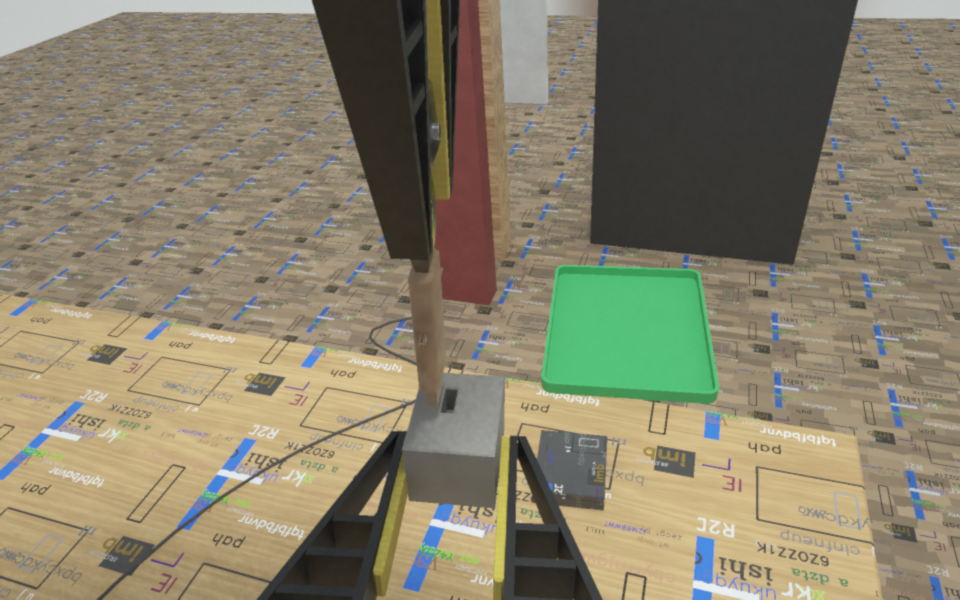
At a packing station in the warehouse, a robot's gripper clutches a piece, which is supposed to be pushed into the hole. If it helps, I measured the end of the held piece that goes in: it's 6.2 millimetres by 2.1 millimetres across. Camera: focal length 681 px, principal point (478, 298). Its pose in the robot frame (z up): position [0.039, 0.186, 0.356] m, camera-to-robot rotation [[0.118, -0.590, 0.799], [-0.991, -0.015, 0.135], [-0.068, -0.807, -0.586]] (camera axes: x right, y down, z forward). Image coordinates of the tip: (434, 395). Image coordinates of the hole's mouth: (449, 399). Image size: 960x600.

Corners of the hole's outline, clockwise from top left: (445, 387), (457, 388), (453, 412), (440, 411)
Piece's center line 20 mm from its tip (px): (428, 318)
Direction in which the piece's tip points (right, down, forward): [0.02, 0.80, 0.60]
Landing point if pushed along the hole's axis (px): (435, 403)
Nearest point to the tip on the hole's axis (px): (448, 392)

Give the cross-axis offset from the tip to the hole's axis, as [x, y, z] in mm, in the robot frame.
[1.3, -2.6, -0.1]

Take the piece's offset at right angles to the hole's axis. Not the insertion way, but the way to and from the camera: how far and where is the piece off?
1 mm too close to the camera

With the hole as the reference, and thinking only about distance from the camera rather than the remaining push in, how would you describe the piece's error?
Closer to the camera than the target

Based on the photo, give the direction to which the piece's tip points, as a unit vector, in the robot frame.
[0.00, 0.05, -1.00]

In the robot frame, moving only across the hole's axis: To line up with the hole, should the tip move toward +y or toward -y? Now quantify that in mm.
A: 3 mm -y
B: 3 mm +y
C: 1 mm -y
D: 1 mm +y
A

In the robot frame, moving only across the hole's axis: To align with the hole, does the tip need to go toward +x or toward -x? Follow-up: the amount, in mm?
1 mm +x

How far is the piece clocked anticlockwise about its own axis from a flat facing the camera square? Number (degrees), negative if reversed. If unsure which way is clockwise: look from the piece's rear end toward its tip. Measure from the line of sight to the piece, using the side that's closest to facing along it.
-12

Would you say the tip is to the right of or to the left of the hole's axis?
Left

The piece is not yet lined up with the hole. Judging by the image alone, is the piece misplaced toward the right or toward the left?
Toward the left

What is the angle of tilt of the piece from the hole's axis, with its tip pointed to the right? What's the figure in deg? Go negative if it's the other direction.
0
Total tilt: 0°
